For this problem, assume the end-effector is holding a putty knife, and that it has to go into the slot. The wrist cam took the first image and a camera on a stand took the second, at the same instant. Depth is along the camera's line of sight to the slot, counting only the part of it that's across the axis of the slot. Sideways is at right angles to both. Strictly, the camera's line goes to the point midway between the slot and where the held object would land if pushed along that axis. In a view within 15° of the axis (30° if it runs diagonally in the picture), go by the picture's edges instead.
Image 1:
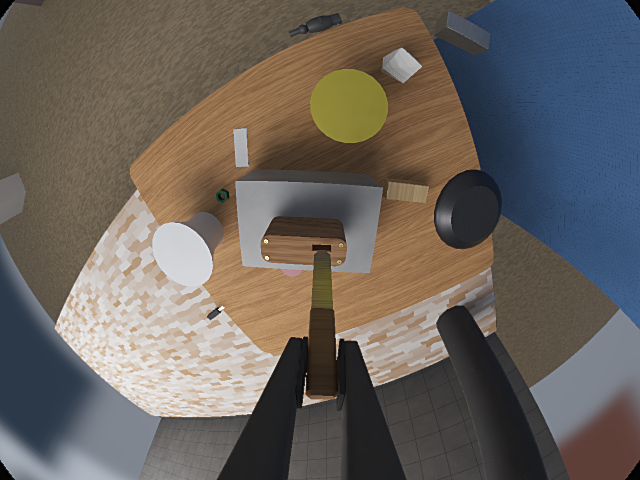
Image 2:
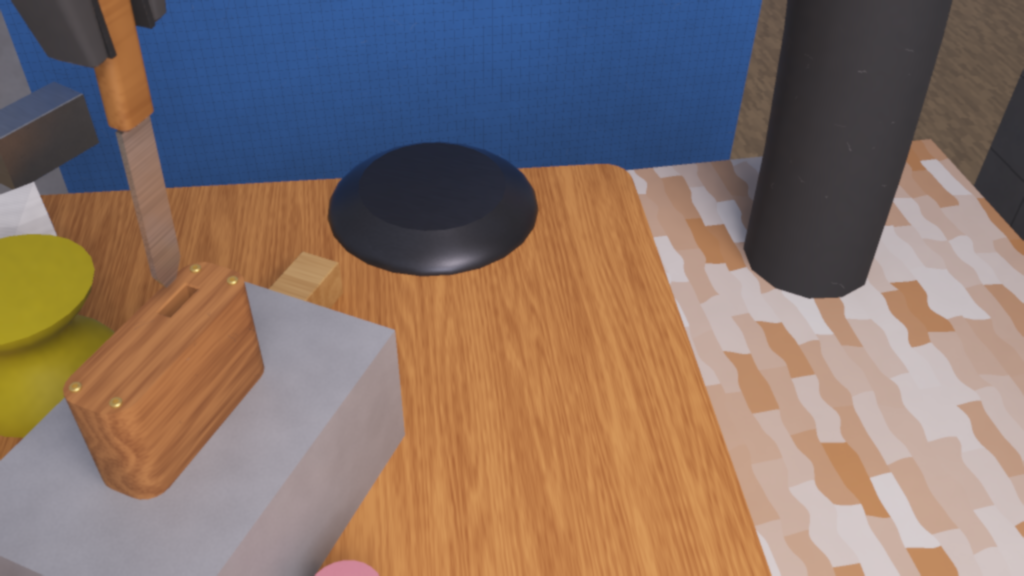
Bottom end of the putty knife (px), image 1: (322, 250)
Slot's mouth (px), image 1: (322, 247)
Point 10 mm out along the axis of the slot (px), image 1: (321, 253)
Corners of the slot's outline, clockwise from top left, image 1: (312, 244), (331, 245), (331, 251), (312, 250)
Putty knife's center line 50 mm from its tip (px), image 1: (322, 290)
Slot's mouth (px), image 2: (177, 299)
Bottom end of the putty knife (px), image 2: (170, 282)
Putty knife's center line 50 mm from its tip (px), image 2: (143, 170)
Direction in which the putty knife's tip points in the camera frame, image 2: [-0.07, 0.72, 0.69]
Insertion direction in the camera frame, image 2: [-0.02, 0.74, 0.68]
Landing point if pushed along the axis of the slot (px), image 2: (175, 298)
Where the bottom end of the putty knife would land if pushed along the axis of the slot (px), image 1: (322, 246)

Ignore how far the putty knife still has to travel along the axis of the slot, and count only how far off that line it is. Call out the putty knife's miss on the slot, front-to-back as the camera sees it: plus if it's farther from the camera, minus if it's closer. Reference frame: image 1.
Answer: -1.4 mm

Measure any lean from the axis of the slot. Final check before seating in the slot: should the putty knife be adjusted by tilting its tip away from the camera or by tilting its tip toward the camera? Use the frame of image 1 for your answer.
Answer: It should be adjusted by tilting its tip 4° away from the camera.

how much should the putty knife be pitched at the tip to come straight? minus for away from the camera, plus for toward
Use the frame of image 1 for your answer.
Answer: -4°
